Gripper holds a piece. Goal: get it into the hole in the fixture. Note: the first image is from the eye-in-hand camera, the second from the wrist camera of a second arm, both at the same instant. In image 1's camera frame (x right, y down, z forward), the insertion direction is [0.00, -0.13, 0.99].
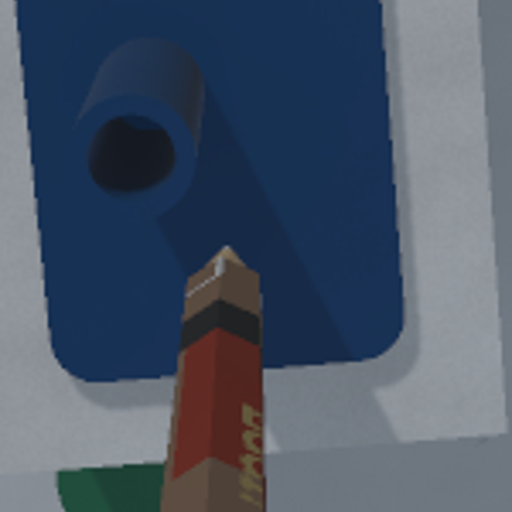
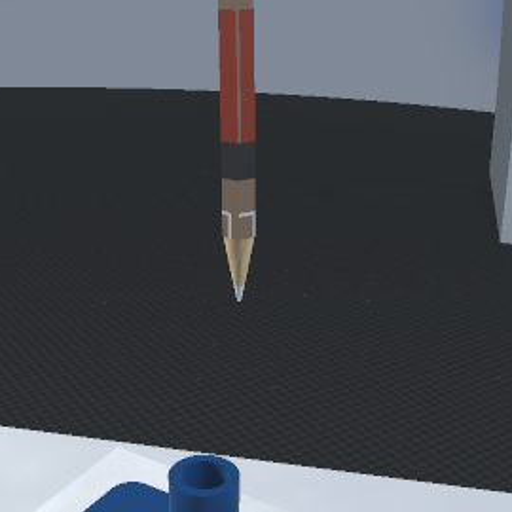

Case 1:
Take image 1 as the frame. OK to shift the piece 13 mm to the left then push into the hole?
Yes. It's already straight, so go ahead.
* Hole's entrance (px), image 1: x=131, y=158
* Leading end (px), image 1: x=227, y=249
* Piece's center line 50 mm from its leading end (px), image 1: x=218, y=430
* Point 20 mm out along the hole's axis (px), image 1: x=120, y=198
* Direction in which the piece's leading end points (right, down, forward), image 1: [0.00, -0.12, 0.99]
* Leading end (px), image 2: x=239, y=300
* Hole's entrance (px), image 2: x=204, y=474
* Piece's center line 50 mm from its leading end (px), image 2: x=237, y=78
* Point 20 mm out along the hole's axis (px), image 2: x=203, y=402
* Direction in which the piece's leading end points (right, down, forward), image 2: [0.04, 0.84, 0.54]
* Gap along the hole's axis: 40 mm
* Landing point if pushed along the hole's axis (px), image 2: x=237, y=450
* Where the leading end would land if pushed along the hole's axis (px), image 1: x=230, y=159
